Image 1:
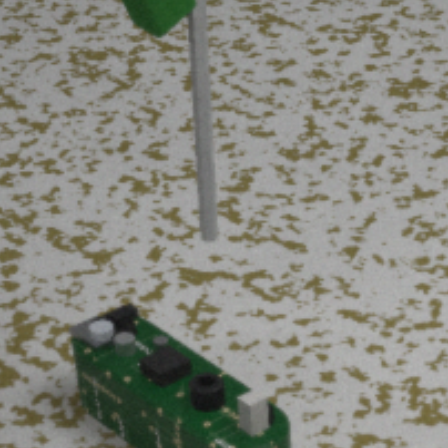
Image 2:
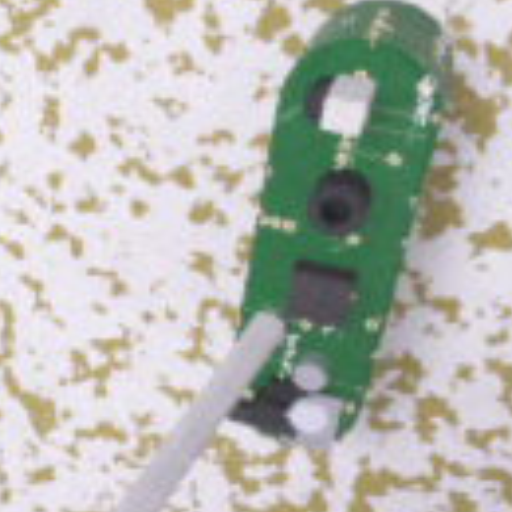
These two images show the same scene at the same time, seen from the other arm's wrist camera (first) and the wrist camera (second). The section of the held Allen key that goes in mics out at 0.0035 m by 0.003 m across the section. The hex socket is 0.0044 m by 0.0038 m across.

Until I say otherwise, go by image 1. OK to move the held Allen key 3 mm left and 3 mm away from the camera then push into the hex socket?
No. Tilt the held Allen key's back end 15.8° towards the camera, pivoting on its tip. Then make that move, and push it straight in.

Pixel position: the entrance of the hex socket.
(206, 381)

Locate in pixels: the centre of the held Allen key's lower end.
(209, 239)

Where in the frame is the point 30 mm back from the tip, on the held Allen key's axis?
(200, 76)

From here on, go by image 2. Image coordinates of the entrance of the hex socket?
(335, 212)

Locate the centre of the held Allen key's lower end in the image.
(270, 323)

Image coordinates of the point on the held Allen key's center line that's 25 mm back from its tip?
(149, 493)

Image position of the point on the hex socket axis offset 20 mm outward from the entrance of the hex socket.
(301, 290)

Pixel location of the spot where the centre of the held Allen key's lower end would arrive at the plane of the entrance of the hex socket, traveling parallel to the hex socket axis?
(335, 180)

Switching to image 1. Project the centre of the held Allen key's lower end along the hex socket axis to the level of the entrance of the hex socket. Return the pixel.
(222, 388)

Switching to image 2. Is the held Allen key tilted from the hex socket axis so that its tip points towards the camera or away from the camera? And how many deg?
Towards, 13.6°

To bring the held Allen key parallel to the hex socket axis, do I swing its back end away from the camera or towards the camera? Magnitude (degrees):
Towards, 13.6°
